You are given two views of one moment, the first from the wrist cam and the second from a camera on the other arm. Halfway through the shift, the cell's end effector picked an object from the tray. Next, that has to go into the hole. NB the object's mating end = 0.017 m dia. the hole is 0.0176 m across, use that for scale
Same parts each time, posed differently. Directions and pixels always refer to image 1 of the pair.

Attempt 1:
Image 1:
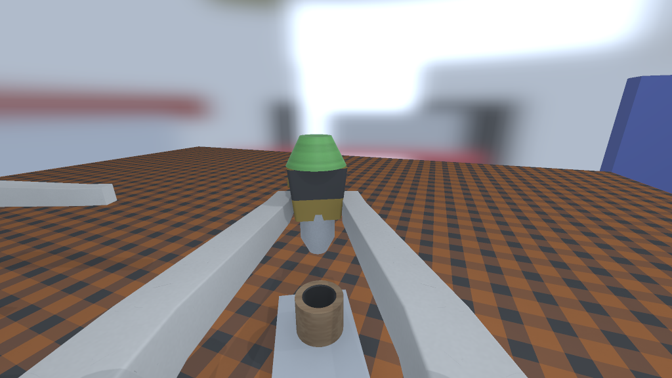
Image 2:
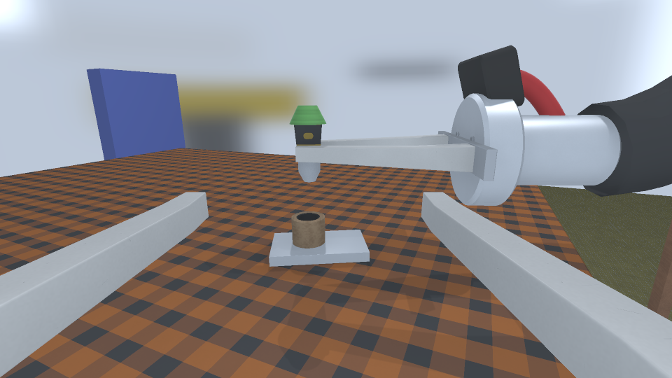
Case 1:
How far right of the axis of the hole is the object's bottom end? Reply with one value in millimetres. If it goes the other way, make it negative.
0
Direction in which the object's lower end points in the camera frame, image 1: [0.00, 0.96, 0.29]

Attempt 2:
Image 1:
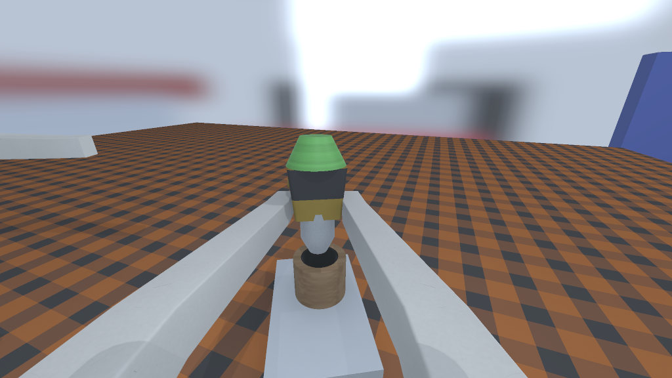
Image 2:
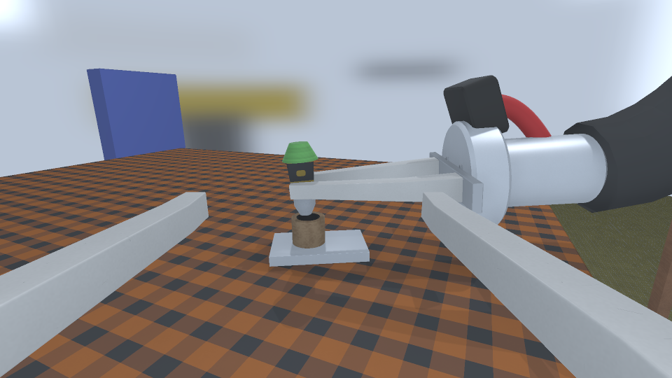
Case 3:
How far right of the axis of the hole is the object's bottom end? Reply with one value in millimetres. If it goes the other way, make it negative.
-1
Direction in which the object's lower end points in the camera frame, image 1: [0.00, 0.96, 0.29]

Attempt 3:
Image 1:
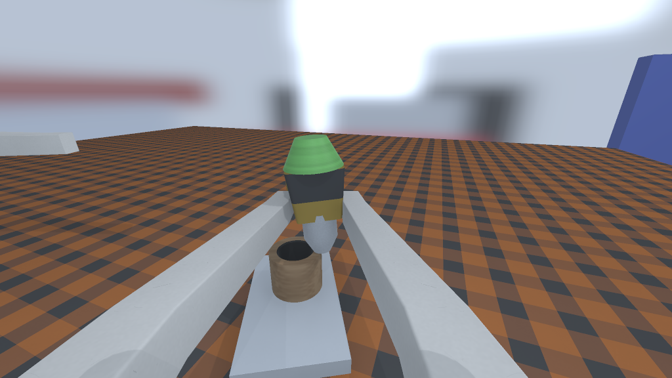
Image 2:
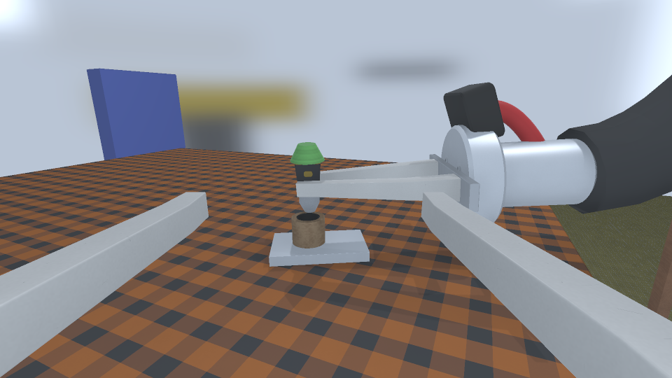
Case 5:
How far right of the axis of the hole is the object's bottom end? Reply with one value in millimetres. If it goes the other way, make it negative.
14
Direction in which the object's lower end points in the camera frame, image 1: [0.07, 0.94, 0.33]

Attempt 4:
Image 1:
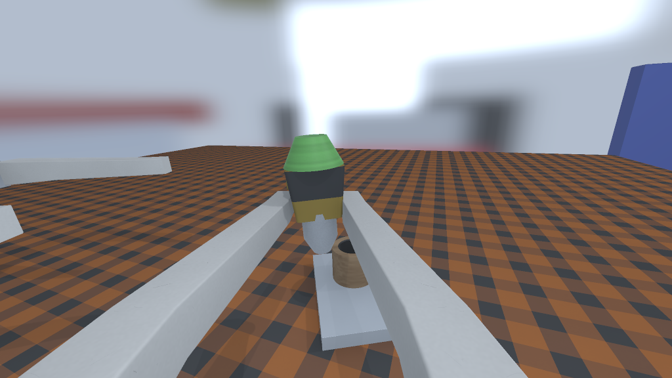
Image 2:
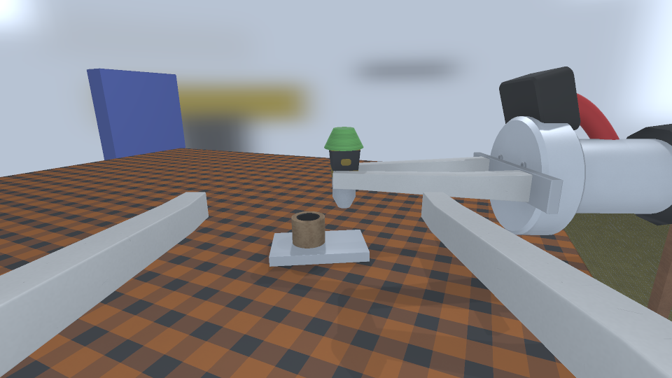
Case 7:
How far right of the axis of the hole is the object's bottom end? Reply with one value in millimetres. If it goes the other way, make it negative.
-17
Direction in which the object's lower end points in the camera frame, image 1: [0.07, 0.95, 0.29]

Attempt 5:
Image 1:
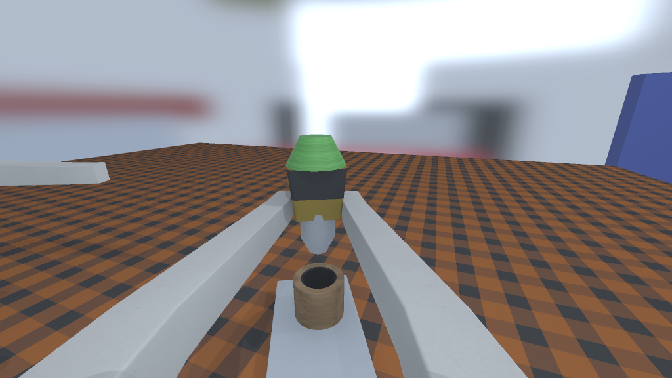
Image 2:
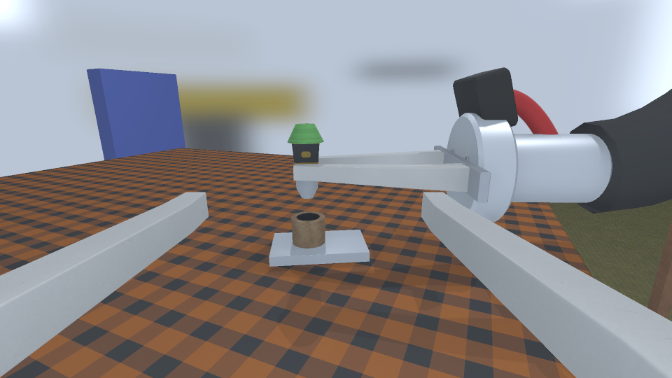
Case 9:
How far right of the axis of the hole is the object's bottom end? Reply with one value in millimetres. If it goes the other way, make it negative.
0
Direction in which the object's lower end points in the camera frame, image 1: [0.00, 0.96, 0.29]

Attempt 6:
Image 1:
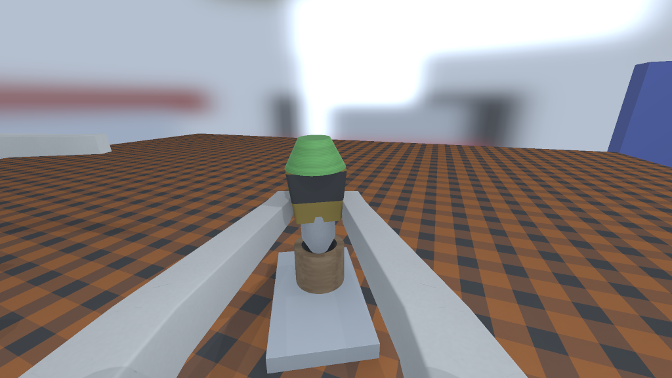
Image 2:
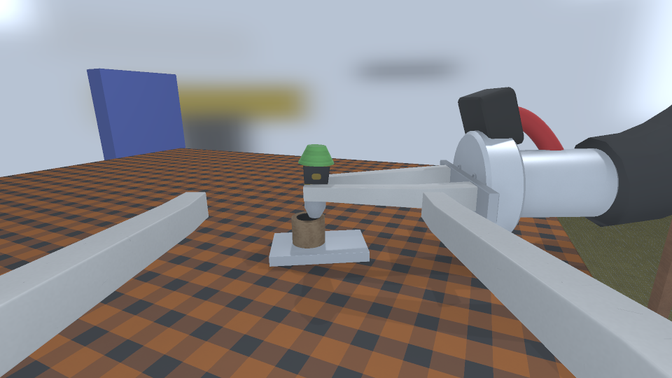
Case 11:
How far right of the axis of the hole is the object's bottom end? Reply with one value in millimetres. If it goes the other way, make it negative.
0
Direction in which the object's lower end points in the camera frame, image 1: [0.02, 0.93, 0.36]
